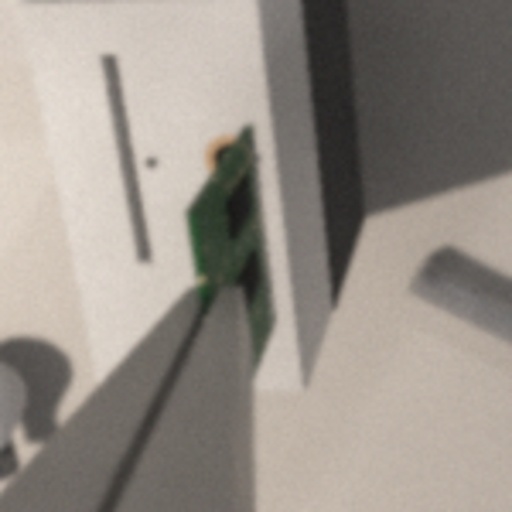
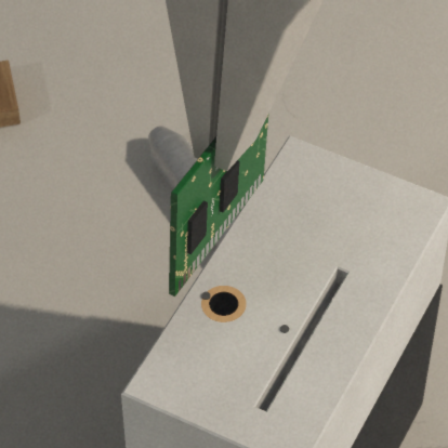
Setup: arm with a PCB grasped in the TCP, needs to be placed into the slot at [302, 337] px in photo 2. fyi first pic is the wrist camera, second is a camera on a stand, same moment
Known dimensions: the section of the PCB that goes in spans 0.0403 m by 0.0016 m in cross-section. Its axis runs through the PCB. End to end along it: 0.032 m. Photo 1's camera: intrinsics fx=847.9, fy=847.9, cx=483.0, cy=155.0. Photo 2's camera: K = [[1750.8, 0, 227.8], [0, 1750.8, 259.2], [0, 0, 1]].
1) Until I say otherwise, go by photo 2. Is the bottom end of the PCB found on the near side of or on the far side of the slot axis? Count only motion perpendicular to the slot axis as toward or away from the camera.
far side
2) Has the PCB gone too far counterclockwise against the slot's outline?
No
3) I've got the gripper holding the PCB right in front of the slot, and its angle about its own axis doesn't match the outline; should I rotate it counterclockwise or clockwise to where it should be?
Rotate it 2° counterclockwise.
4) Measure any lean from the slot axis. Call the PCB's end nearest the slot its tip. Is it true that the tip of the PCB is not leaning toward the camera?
No
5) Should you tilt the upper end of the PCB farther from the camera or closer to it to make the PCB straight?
closer
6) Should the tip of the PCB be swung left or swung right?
It should be swung right.
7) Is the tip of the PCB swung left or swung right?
It's swung left.
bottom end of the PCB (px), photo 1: [261, 227]
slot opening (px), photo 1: [128, 163]
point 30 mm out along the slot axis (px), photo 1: [51, 228]
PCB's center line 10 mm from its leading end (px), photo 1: [247, 255]
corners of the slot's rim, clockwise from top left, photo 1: [101, 55], [115, 55], [152, 262], [139, 262]
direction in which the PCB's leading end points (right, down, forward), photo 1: [0.00, -0.40, 0.91]
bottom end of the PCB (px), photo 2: [217, 236]
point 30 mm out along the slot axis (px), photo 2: [308, 254]
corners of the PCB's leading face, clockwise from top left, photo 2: [257, 178], [263, 181], [175, 297], [168, 294]
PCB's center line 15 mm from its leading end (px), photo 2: [219, 189]
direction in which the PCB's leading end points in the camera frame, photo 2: [-0.04, 0.65, 0.76]
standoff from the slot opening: 9.0 mm
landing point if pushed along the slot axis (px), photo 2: [217, 260]
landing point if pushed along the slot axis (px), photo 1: [273, 208]
